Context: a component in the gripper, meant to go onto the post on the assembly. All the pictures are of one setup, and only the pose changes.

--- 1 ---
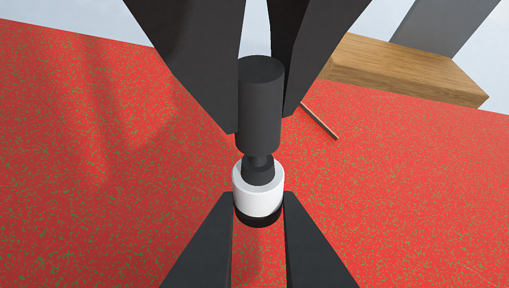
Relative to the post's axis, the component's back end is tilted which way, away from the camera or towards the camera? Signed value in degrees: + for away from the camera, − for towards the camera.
0
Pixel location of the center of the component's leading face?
(257,141)
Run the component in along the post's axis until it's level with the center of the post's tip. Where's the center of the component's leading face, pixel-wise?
(257,151)
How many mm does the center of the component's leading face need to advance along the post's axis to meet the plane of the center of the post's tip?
5.6 mm

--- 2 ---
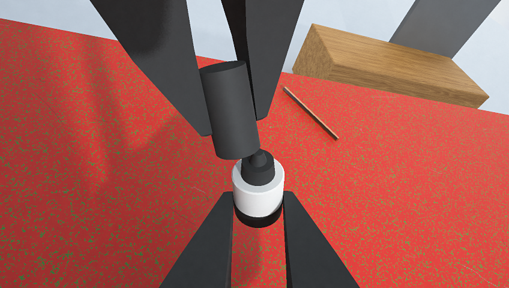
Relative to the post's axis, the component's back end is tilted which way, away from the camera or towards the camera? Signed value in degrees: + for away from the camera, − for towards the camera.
20
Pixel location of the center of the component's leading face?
(238,149)
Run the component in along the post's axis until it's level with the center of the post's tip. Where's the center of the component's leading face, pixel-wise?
(238,157)
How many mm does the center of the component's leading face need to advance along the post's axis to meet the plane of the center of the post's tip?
4.3 mm

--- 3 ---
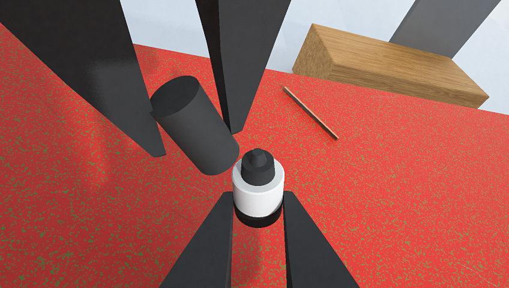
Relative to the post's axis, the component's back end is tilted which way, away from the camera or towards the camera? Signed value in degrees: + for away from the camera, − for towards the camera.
-4
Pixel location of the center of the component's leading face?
(218,156)
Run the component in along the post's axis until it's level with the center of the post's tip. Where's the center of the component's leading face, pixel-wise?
(219,164)
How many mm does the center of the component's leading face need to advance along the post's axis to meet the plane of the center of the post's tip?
4.6 mm

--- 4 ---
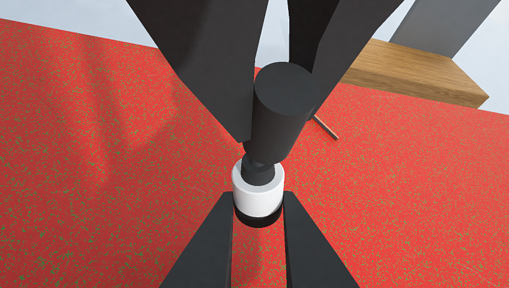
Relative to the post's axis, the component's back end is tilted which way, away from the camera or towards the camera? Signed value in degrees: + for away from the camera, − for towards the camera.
-19
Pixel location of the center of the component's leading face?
(266,142)
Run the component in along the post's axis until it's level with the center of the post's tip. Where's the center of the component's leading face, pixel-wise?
(266,166)
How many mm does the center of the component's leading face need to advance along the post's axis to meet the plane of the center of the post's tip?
12.3 mm

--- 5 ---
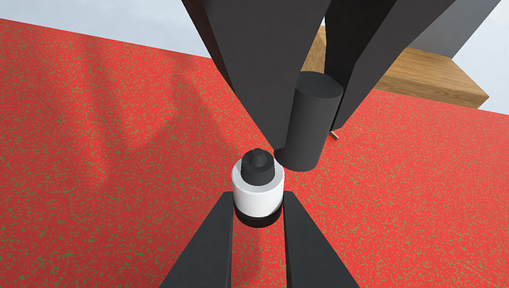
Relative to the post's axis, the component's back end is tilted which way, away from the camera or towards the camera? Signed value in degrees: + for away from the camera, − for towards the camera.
5
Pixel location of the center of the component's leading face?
(295,156)
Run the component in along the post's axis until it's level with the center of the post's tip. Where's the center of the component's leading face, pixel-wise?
(295,159)
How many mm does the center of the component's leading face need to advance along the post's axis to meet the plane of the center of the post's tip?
1.4 mm

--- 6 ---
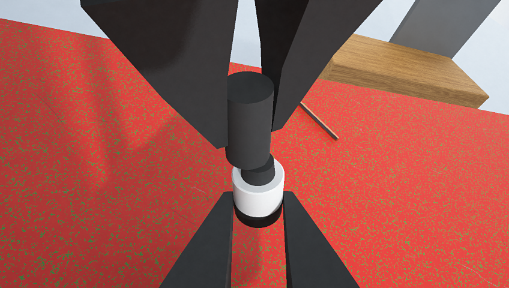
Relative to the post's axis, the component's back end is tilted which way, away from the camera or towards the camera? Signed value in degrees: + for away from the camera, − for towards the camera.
-2
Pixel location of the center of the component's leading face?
(247,153)
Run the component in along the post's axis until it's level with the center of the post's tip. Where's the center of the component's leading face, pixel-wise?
(247,155)
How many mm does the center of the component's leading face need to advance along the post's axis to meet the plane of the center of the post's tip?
1.1 mm

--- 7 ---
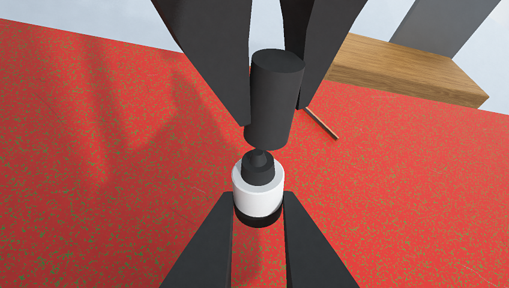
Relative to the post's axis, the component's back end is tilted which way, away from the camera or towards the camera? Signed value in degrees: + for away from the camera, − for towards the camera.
4
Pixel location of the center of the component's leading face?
(265,136)
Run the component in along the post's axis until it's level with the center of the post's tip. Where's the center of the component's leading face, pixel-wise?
(265,149)
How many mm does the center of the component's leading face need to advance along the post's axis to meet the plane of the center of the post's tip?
6.8 mm
